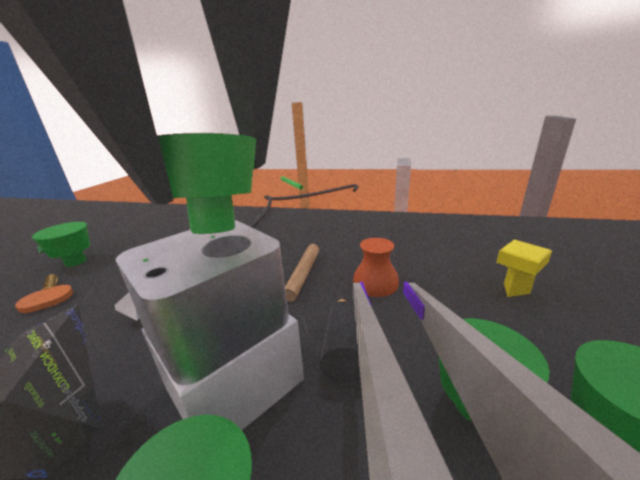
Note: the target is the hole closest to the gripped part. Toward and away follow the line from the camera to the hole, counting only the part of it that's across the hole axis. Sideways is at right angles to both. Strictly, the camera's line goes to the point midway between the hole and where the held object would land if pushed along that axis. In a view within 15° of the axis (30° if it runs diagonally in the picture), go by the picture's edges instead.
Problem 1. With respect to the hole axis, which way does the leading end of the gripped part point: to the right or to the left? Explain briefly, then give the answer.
Leading end at (213, 230)
30 mm back along its center line: (204, 157)
If it were straight, that would be at (196, 158)
The difference has a component of 7.8 px to the right
At about 2.72 px/mm, that's 7.8 / 2.72 = 2.9 mm
Its rear end leans asin(2.9 / 30) = 6° that way, so its leading end points to the left
Answer: Left
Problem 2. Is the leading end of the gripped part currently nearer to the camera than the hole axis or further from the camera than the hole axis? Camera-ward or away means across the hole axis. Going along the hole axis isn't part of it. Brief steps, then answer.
Leading end at (213, 230), hole at (226, 245)
Gap along the axis ≈ 6.7 mm
Pushed straight in, it lands at (217, 244)
Its miss has a component of 2.9 px further from the camera
Scale that way ≈ 0.96 px/mm
Offset = 2.9 / 0.96 = 3.0 mm
Answer: Further
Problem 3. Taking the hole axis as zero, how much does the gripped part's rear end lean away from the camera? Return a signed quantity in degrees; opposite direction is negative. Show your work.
If it were straight, the gripped part would be seen about 69° from end-on
It's seen about 82° from end-on
Its rear end leans 82 - 69 = 13° further from the camera, so its leading end points nearer to the camera
Answer: 13
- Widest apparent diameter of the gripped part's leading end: 43 px
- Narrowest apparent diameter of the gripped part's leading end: 6 px
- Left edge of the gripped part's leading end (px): (192, 232)
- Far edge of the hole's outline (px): (224, 236)
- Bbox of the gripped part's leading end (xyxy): [192, 227, 234, 234]
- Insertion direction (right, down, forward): [0.05, 0.90, 0.44]
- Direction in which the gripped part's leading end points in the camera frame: [0.05, 0.98, 0.20]
